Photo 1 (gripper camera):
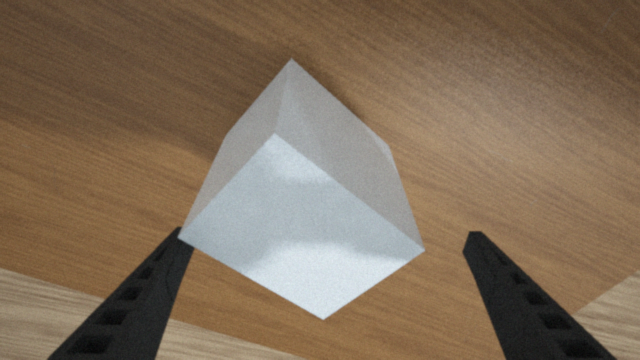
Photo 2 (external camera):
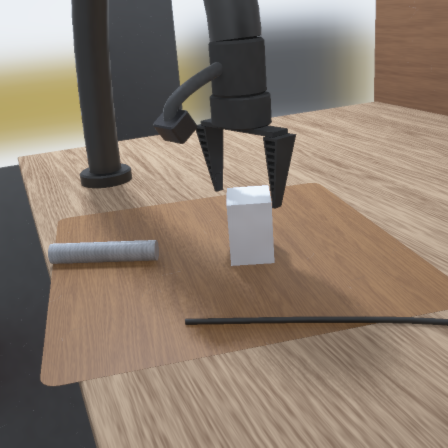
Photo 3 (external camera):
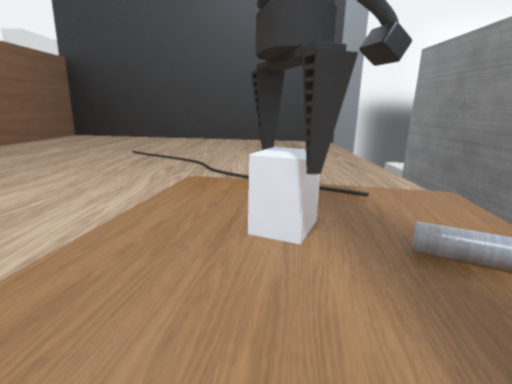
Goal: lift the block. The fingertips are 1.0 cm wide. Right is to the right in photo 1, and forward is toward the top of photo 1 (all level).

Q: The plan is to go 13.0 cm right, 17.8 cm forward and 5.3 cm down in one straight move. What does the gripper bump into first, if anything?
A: The block
